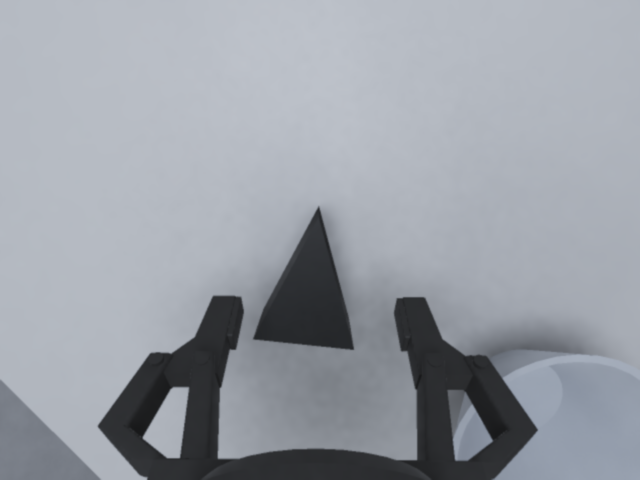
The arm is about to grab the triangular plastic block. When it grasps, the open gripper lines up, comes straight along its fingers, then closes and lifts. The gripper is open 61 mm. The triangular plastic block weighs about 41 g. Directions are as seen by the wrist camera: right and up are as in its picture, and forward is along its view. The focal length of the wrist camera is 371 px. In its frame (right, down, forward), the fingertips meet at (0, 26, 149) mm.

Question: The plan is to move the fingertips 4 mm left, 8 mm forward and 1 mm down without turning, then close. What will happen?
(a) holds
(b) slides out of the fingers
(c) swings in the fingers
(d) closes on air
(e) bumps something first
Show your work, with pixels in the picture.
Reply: Open fingertips: (237, 302) and (380, 304)
Their height above the table: 39 mm
Way in: clear.
Between the pads: nothing. They close 6 mm short of it.
Answer: d
